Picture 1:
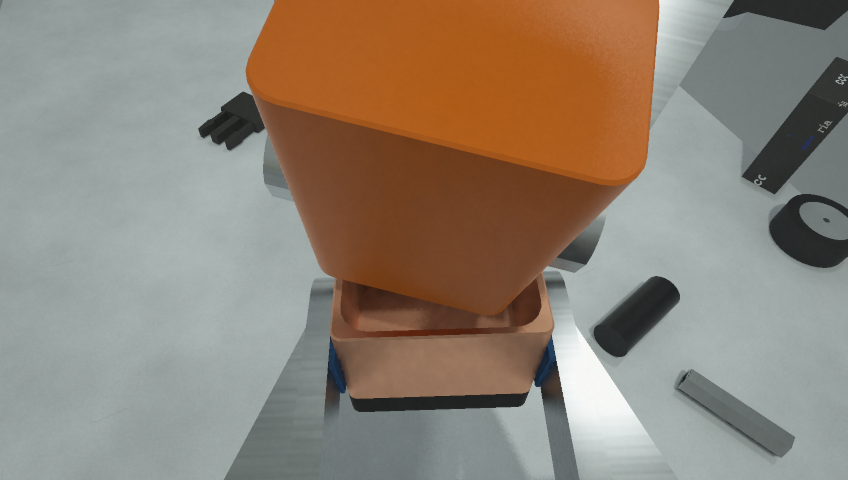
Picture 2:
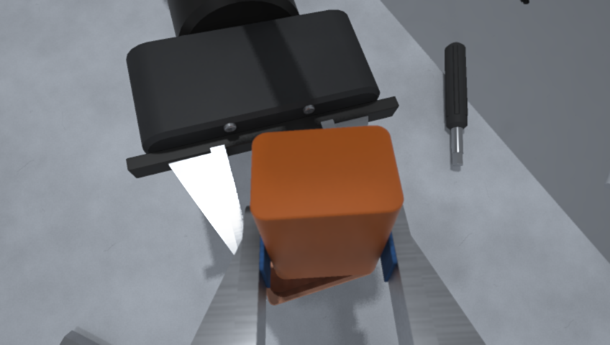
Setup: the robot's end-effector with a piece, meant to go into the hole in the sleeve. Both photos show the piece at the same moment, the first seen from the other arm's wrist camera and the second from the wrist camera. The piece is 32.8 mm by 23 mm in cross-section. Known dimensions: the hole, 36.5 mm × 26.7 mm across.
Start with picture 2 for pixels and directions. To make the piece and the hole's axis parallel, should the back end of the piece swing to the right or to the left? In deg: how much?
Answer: 9° right
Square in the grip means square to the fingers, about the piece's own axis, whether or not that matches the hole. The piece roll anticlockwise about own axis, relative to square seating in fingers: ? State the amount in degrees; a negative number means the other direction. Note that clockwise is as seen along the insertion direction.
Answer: 0
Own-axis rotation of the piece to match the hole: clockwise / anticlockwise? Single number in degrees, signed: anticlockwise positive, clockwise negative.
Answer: +15
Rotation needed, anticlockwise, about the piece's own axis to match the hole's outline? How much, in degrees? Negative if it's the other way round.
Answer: +15
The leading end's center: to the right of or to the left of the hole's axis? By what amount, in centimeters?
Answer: 0.25 cm right
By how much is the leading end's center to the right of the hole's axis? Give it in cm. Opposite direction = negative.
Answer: +0.25
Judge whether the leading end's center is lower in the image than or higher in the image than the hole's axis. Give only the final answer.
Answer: higher
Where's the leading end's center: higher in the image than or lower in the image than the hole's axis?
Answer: higher
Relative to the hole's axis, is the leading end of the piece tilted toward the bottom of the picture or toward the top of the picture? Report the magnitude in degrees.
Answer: 16° down
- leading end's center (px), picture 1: [424, 234]
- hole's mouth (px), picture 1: [438, 267]
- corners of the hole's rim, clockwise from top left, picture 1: [347, 218], [522, 213], [546, 325], [338, 332]
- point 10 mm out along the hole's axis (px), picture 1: [439, 234]
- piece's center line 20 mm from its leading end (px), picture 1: [435, 180]
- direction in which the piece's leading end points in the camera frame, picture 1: [-0.07, 0.35, 0.93]
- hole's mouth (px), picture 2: [311, 248]
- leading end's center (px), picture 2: [323, 242]
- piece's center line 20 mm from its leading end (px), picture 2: [323, 218]
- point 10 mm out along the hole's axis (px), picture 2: [315, 247]
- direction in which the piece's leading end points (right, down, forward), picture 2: [0.05, 0.52, 0.86]
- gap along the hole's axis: 1.09 cm
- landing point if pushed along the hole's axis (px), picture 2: [318, 244]
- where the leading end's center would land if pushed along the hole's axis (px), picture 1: [424, 270]
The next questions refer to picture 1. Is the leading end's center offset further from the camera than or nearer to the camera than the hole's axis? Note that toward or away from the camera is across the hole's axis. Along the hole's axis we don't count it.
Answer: nearer
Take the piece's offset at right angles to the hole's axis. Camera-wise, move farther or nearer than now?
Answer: Farther
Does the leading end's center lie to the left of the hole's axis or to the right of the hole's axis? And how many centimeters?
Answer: 0.27 cm left
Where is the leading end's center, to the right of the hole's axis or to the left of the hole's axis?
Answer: left
